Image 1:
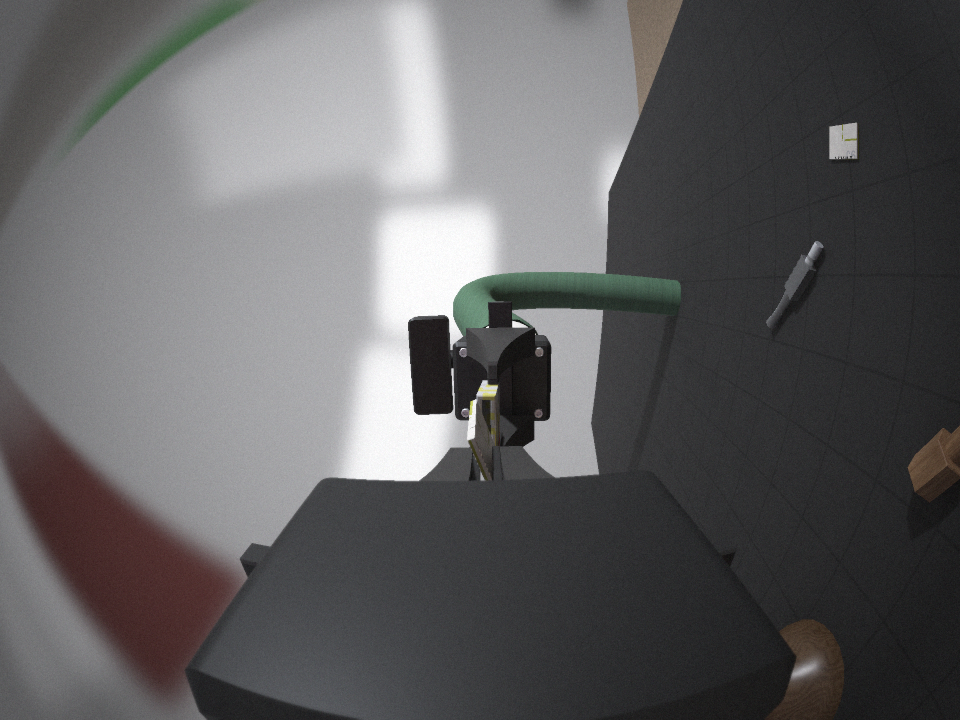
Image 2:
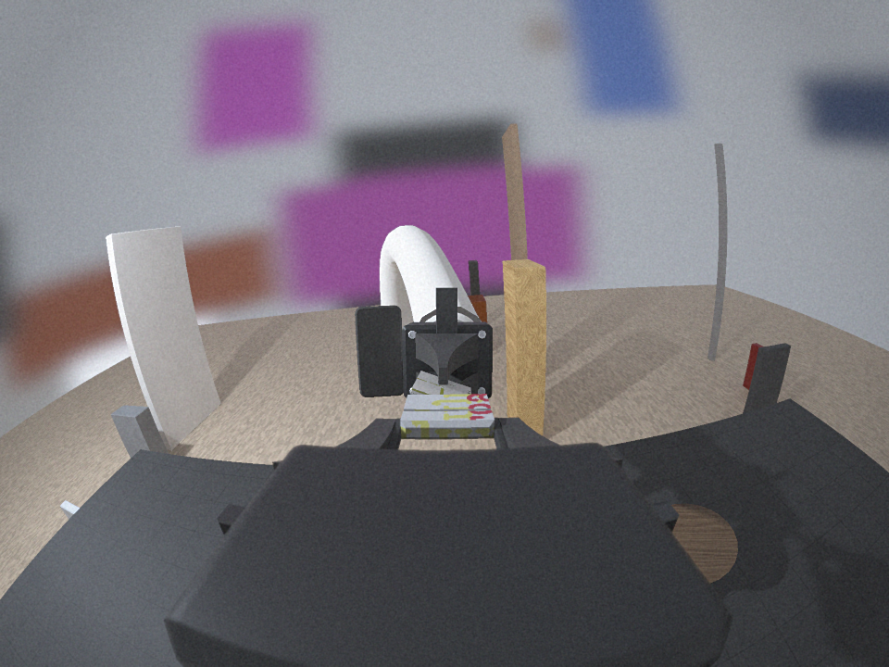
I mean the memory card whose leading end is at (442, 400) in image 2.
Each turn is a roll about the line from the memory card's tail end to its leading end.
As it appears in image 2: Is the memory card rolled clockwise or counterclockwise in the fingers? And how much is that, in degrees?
clockwise, 19 degrees
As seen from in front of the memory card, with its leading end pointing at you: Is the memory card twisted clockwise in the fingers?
yes
